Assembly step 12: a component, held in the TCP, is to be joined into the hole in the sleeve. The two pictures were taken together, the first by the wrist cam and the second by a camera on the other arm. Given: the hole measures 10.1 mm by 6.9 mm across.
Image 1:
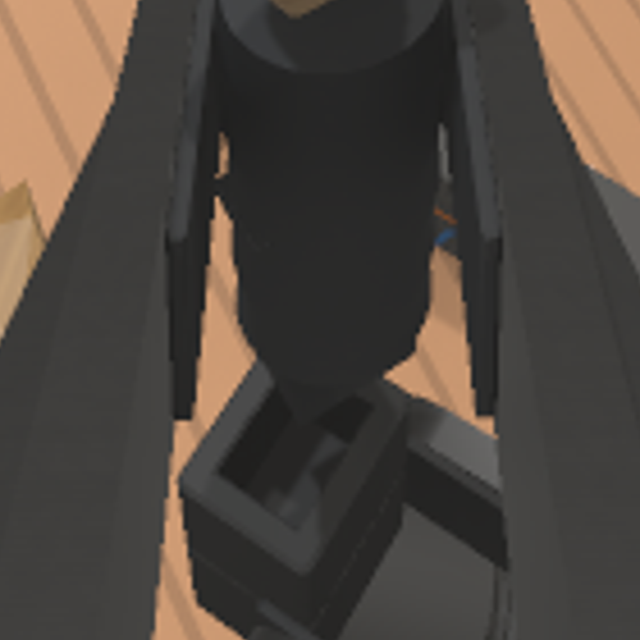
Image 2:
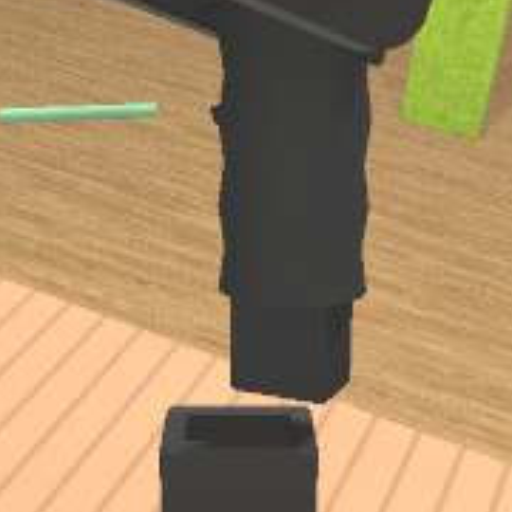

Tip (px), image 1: [334, 354]
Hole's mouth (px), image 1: [295, 436]
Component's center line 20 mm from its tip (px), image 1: [333, 212]
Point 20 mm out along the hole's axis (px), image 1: [290, 303]
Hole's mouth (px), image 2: [238, 425]
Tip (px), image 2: [290, 386]
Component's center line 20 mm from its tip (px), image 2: [293, 179]
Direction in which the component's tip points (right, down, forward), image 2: [0.00, 0.97, 0.25]
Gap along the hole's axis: 4.1 mm
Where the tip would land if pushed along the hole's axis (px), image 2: [290, 426]
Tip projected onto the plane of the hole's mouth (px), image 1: [334, 380]
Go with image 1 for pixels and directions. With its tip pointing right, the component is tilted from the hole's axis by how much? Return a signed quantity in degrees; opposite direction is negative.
0
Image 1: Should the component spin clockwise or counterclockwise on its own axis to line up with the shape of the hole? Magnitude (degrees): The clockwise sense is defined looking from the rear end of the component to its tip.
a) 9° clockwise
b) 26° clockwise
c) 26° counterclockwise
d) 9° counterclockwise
c
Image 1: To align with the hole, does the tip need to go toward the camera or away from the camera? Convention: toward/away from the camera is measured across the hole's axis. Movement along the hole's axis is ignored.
Toward
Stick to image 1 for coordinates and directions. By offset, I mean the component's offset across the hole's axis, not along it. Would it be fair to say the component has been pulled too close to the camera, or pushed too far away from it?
pushed
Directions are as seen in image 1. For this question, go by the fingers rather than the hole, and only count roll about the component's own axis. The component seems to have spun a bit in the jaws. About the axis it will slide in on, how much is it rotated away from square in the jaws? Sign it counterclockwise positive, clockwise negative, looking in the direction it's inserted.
31°
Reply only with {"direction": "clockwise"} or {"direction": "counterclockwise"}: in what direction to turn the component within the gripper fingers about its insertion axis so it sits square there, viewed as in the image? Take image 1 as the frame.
{"direction": "clockwise"}
